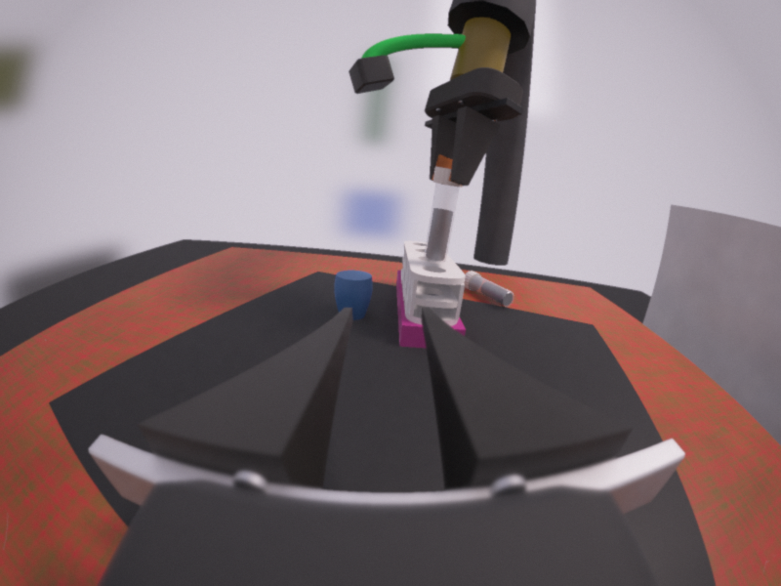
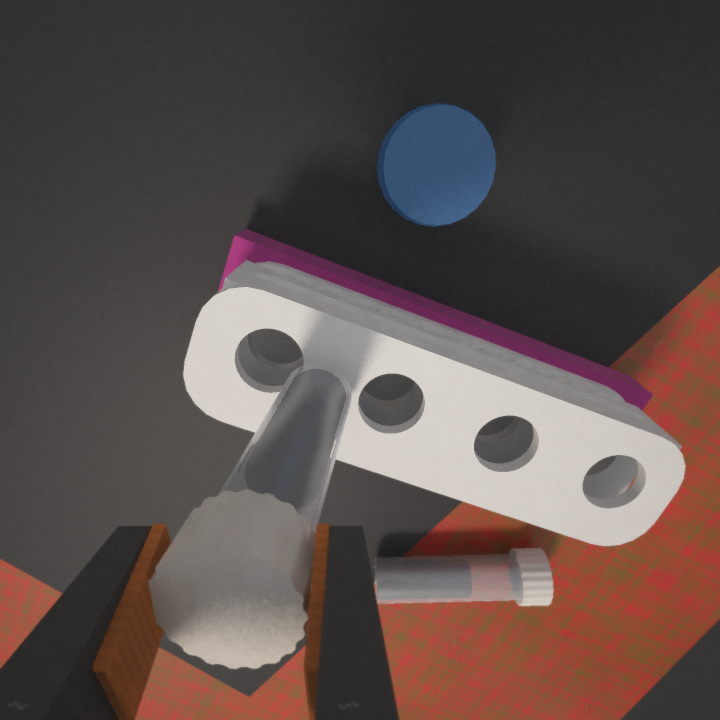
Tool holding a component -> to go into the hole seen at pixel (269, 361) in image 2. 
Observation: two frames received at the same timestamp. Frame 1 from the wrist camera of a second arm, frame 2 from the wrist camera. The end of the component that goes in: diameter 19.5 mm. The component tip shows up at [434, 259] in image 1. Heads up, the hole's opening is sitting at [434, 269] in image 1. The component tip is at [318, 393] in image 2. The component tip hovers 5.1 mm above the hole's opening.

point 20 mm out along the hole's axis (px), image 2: [256, 389]
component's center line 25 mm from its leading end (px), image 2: [300, 435]
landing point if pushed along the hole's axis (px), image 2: [319, 386]
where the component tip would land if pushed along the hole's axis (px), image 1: [434, 264]

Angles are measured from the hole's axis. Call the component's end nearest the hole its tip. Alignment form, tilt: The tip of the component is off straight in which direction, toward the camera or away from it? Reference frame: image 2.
The tip is off straight by 2° toward the camera.

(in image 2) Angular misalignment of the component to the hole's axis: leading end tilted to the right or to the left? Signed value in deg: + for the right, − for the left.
6

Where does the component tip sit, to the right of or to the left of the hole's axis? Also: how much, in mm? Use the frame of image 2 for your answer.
16.3 mm right

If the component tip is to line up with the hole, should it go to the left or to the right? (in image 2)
left

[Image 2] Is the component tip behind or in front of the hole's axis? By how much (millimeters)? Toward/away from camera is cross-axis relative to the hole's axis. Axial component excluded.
2.9 mm behind

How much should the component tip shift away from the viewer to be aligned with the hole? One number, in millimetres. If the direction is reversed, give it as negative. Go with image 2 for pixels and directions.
-2.9
